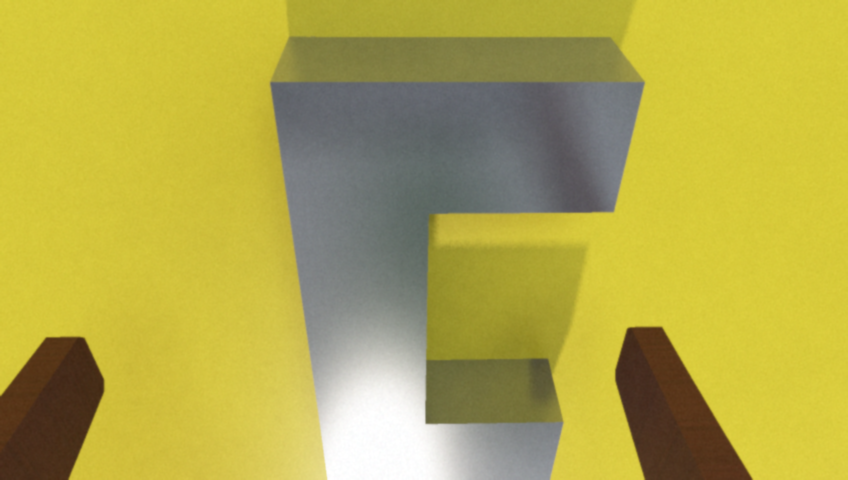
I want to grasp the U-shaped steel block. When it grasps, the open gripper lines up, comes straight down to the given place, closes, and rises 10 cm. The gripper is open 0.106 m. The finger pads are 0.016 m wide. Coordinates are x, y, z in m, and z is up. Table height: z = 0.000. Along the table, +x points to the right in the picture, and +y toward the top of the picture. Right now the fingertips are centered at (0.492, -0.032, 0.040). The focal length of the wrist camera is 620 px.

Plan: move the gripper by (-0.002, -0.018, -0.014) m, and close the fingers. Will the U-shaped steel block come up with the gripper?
No

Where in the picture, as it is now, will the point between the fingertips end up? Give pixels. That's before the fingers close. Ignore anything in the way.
(358, 363)

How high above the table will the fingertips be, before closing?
0.026 m

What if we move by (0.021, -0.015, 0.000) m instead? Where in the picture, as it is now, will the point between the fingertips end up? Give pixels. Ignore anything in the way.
(460, 399)

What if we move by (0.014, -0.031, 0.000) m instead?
(427, 443)
